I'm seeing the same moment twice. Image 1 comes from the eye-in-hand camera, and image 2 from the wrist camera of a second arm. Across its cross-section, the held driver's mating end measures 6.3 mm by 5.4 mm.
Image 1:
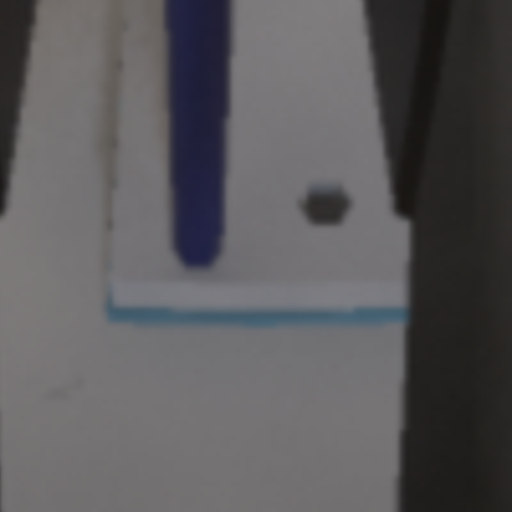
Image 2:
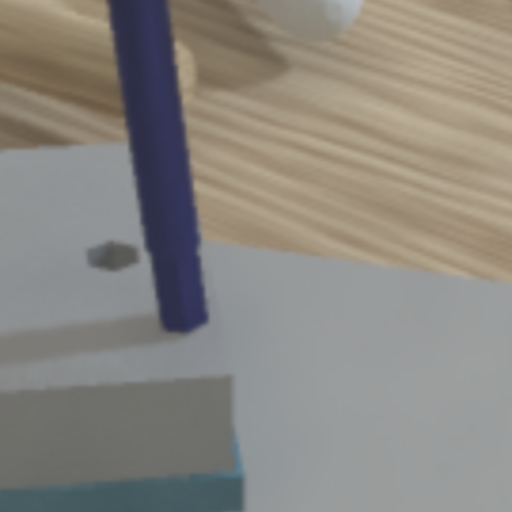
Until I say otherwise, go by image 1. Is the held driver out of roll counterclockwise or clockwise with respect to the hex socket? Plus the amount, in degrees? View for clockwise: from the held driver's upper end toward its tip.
counterclockwise, 1°
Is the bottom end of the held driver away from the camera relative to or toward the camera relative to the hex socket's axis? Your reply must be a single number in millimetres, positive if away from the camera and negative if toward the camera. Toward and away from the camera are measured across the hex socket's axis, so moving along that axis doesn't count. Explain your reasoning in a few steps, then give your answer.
Image 1: tip at [197, 251], hex socket at [325, 203]
Image 2: tip at [184, 321], hex socket at [112, 256]
Let g be the gap along the axis, d the offset away from image 1's camera, and s the offset to the right in image 1
s ≈ -15.1 mm
In image 1 it looks -9.7 mm out along the axis: 0.35 g + 0.93 d + 0.11 s = -9.7
In image 2 it looks -7.6 mm out along the axis: 0.86 g + 0.04 d + 0.51 s = -7.6
Solving: g = 0.5 mm, d = -8.8 mm
Answer: -8.8
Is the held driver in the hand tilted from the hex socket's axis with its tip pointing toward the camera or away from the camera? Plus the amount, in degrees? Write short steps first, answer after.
Tip at [197, 251]
50 mm back along its center line: [198, 52]
If it were straight, that would be at [197, 93]
The difference has a component of 42.7 px away from the camera
At about 9.17 px/mm, that's 42.7 / 9.17 = 4.7 mm
Its upper end leans asin(4.7 / 50) = 5° that way, so its tip points toward the camera
Answer: toward, 5°
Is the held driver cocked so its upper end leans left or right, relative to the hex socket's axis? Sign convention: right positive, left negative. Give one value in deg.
-1
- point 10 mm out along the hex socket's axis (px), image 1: [331, 176]
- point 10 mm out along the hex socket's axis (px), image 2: [108, 180]
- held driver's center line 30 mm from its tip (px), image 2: [148, 77]
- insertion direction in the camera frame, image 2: [-0.02, 0.76, 0.65]
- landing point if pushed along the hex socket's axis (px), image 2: [184, 324]
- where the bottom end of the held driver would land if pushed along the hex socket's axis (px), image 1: [197, 252]
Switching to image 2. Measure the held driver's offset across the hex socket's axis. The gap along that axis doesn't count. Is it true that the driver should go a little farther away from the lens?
Yes
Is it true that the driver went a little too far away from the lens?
No
